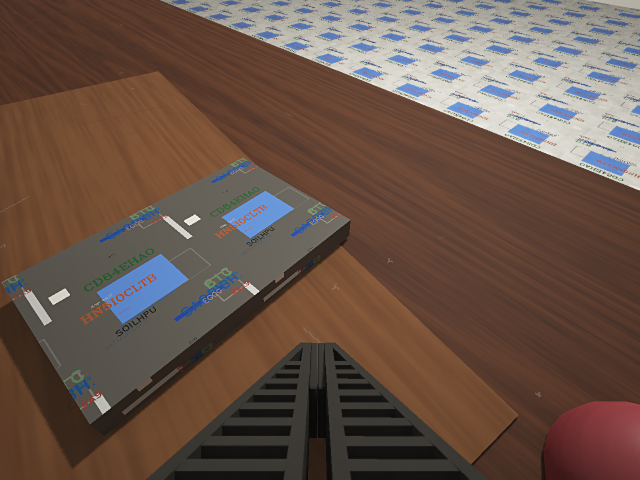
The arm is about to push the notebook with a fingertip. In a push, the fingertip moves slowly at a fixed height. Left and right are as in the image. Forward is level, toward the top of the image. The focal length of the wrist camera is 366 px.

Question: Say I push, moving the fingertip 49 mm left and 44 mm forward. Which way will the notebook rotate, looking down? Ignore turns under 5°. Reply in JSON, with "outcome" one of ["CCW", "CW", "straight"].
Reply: {"outcome": "straight"}

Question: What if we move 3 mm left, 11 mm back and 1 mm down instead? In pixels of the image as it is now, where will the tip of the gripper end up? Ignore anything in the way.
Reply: [309, 389]

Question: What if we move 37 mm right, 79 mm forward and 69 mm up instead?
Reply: [407, 107]
